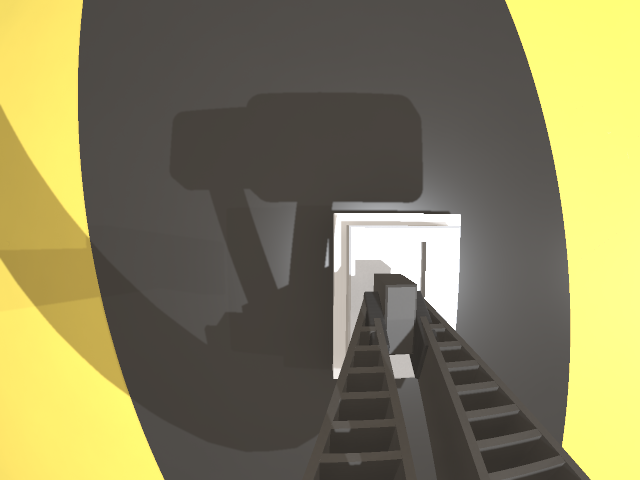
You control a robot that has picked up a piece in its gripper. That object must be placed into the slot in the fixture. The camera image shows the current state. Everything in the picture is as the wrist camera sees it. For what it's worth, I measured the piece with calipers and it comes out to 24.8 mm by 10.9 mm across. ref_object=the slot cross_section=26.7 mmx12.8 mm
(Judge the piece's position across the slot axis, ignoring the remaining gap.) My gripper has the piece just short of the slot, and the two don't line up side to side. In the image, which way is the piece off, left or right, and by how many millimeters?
Left, 13 mm
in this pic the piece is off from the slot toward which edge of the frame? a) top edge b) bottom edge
b
